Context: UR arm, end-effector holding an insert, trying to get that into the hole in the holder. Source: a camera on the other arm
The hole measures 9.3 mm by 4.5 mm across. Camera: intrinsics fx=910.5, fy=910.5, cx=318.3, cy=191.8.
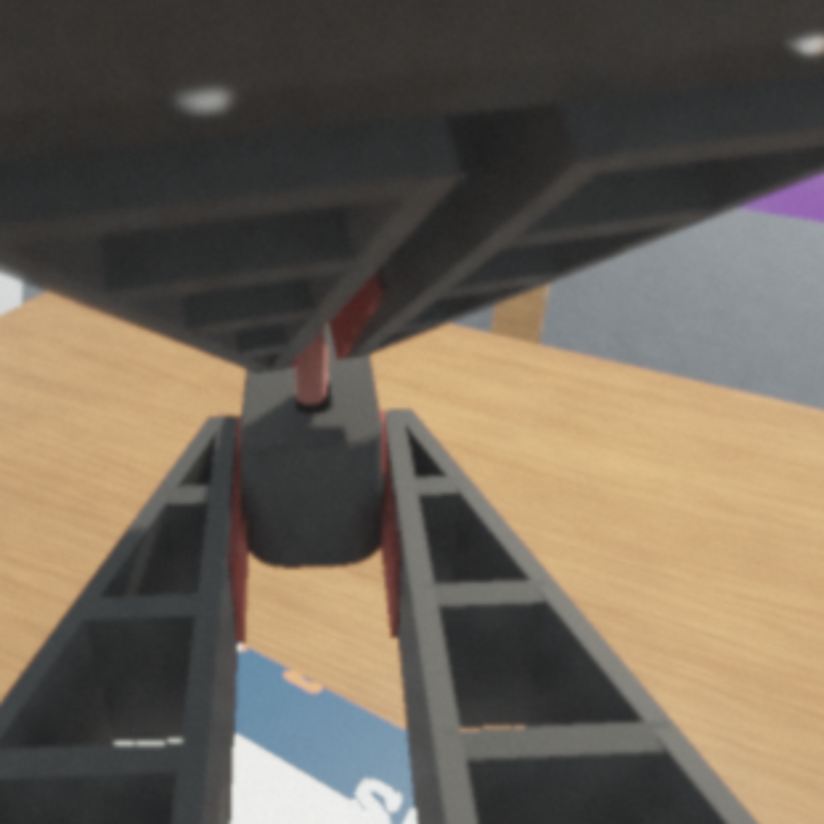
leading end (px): (312, 390)
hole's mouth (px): (313, 395)
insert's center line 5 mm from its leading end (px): (310, 352)
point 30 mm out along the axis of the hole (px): (306, 158)
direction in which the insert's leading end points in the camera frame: [0.04, 0.96, 0.29]
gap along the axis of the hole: 1 mm
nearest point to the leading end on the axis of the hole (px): (313, 384)
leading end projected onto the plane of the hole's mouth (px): (312, 401)

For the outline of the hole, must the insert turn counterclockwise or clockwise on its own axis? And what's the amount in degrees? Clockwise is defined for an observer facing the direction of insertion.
counterclockwise, 7°

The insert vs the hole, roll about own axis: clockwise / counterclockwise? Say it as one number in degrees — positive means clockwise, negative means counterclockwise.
+7

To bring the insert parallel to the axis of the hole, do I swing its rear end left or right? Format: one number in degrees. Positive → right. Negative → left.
+1

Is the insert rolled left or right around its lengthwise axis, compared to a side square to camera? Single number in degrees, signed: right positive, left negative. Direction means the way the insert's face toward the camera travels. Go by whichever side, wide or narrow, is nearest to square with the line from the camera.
-7

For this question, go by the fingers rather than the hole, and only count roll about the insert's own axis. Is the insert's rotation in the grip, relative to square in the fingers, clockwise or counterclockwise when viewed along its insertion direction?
Clockwise

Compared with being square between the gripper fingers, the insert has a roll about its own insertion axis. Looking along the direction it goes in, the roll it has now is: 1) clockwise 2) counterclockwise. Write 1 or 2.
1

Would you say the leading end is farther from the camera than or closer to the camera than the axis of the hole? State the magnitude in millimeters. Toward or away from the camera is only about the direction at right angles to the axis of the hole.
closer, 1 mm
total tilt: 1°
